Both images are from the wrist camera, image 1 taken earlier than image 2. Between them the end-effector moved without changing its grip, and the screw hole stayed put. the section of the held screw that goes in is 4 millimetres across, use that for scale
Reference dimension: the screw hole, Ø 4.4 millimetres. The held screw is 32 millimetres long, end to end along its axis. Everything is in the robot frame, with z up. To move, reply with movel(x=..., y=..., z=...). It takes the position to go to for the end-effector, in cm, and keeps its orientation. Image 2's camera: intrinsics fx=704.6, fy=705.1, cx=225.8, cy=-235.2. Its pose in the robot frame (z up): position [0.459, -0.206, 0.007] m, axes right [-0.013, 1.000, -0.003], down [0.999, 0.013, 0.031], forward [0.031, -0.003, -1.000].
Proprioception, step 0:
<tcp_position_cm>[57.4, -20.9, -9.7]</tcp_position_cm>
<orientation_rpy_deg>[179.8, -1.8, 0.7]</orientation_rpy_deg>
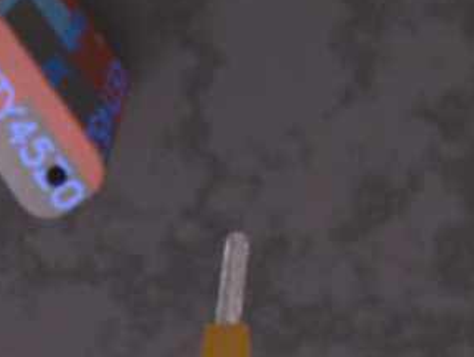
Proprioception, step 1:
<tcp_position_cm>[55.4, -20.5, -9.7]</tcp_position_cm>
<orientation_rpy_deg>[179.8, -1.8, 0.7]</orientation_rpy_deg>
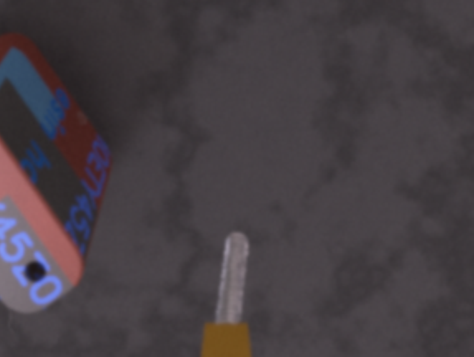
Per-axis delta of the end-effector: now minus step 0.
[-2.0, 0.4, 0.0]

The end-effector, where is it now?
[55.4, -20.5, -9.7]
